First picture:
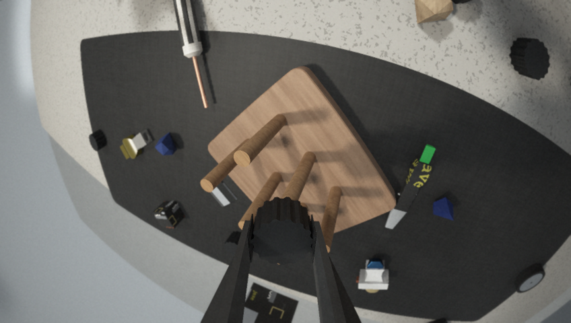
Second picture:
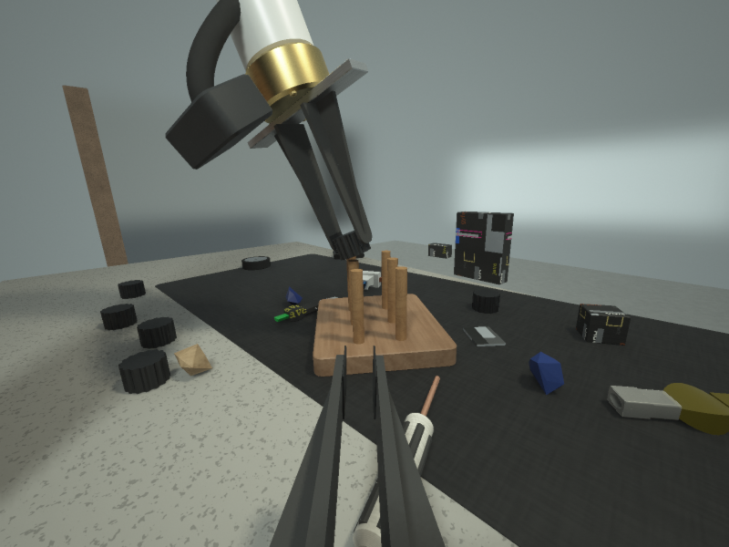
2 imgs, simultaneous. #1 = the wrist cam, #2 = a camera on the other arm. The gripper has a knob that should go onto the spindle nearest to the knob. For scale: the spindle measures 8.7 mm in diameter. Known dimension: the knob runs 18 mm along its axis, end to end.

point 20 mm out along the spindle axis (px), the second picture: [352, 236]
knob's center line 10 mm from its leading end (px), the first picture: [282, 232]
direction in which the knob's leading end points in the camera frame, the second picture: [0.36, 0.91, 0.19]
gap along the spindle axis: 0.47 cm
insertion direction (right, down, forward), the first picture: [0.30, -0.47, 0.83]
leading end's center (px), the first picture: [282, 219]

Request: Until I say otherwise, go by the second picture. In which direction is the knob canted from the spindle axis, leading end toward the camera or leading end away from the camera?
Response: toward

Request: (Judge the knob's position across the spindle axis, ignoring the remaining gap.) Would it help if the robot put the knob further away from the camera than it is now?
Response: No

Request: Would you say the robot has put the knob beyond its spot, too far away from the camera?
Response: Yes

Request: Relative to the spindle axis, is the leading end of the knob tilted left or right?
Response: right
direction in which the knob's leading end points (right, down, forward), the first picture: [-0.01, -0.36, 0.93]
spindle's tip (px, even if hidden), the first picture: [285, 208]
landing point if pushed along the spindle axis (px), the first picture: [285, 213]
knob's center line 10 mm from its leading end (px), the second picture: [351, 242]
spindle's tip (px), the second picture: [353, 260]
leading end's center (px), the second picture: [355, 254]
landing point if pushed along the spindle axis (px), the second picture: [355, 259]

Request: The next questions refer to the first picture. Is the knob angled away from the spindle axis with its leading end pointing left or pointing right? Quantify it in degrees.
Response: left, 14 degrees

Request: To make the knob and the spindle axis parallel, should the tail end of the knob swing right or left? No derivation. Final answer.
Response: left
